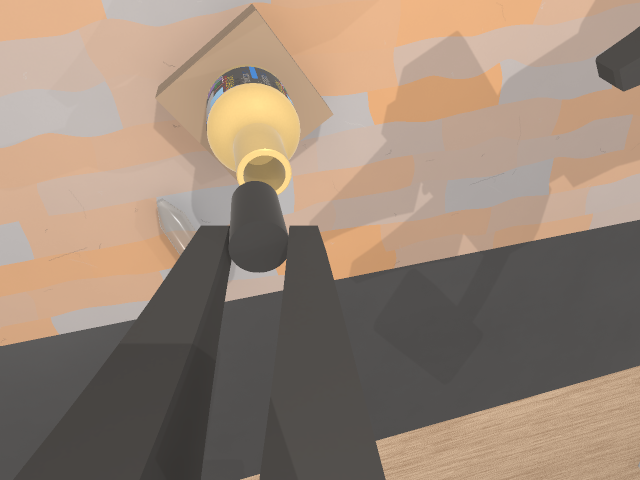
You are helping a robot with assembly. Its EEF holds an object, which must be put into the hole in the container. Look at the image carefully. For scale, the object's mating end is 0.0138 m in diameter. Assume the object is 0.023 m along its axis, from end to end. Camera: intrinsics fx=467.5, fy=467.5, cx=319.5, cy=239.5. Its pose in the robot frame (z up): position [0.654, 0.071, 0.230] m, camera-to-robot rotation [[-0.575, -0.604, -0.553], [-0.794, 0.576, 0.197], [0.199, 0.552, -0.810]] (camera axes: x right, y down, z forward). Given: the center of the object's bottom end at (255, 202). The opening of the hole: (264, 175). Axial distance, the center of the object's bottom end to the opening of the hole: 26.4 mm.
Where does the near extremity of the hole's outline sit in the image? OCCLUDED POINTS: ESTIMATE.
(260, 155)
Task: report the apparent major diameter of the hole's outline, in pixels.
42
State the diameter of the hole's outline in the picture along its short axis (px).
38
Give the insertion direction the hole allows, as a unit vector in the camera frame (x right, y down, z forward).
[-0.20, -0.55, 0.81]
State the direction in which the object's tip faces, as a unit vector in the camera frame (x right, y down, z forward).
[-0.16, -0.53, 0.83]
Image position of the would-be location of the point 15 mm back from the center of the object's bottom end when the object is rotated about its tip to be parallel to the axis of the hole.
(260, 231)
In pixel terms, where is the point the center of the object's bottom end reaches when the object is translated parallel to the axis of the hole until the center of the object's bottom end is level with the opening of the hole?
(247, 162)
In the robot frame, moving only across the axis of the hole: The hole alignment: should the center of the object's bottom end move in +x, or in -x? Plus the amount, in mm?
7.0 mm -x
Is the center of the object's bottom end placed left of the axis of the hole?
Yes
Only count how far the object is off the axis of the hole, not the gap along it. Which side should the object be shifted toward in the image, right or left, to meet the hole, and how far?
Right, 4.5 mm
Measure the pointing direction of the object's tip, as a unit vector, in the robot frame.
[-0.04, -0.01, -1.00]
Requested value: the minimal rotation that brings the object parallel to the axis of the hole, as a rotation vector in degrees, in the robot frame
[1, -3, 0]
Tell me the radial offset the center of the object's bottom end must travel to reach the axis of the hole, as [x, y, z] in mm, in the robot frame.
[-7.0, -1.2, 0.0]
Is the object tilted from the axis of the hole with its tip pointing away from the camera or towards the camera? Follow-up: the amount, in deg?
2° away
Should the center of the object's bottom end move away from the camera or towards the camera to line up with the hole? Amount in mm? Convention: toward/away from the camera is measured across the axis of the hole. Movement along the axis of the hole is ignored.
5.5 mm away
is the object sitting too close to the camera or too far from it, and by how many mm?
too close to the camera, 5.5 mm
